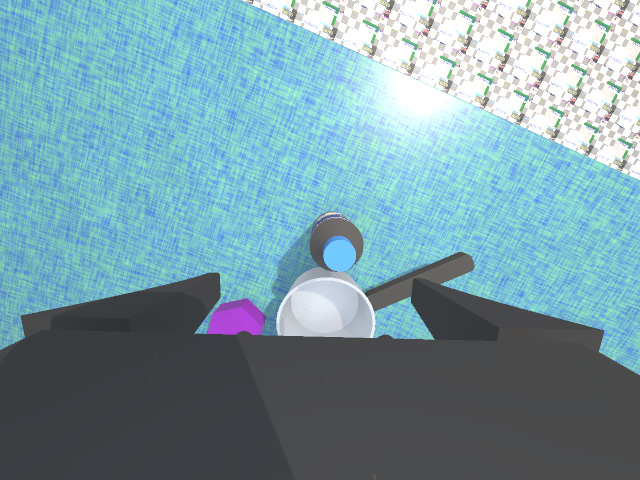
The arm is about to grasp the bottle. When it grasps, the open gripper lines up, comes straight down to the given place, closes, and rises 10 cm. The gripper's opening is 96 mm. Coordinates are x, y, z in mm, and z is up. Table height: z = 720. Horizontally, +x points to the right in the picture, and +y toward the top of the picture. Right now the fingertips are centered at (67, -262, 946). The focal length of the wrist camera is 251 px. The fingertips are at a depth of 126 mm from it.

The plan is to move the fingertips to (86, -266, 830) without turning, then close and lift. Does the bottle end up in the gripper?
Yes.

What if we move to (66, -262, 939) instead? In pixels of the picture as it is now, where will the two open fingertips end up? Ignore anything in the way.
(224, 280) and (406, 285)

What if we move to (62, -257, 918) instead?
(229, 260) and (387, 264)

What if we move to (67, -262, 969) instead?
(198, 305) and (431, 311)

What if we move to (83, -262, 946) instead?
(253, 284) and (444, 289)

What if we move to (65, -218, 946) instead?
(210, 194) and (415, 201)

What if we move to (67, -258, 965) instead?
(201, 290) and (429, 296)

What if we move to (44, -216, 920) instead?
(191, 191) and (360, 196)

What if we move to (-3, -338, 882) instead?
(171, 344) and (290, 347)
